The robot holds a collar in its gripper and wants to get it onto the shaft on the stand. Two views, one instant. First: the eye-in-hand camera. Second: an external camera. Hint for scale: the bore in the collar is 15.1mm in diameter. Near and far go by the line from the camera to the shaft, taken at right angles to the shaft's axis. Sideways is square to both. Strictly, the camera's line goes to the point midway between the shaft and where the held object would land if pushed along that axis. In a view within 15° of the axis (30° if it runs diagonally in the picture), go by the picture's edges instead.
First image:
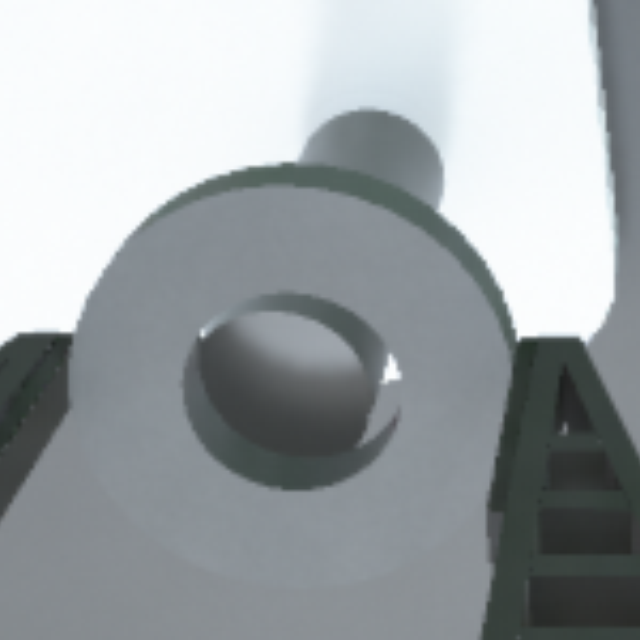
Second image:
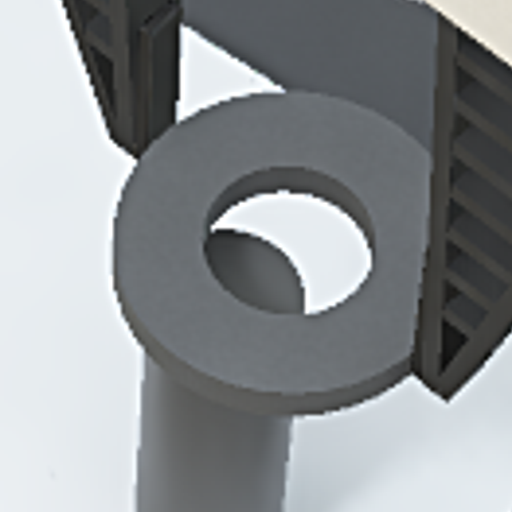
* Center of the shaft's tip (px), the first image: (276, 398)
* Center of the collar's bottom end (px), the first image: (304, 362)
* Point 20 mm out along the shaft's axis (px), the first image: (210, 550)
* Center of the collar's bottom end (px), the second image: (286, 266)
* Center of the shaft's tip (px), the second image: (225, 297)
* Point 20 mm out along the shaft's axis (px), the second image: (235, 179)
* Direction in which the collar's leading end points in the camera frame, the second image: [-0.01, 0.43, 0.91]
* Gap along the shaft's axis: 3 mm
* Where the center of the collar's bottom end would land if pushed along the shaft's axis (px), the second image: (284, 284)
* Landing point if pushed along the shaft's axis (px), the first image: (313, 342)
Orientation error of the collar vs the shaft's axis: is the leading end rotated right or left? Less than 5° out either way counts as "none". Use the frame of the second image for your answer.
none
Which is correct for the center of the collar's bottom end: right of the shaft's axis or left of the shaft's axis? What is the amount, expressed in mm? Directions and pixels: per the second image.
5 mm right
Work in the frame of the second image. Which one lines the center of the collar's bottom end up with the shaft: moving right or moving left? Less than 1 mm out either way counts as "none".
Left
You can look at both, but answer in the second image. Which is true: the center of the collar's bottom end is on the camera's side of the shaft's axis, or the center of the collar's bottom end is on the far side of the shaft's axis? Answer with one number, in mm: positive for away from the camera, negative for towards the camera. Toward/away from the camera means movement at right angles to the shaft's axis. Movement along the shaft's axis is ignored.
2
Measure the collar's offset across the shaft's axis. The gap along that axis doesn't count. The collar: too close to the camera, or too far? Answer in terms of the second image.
Too far
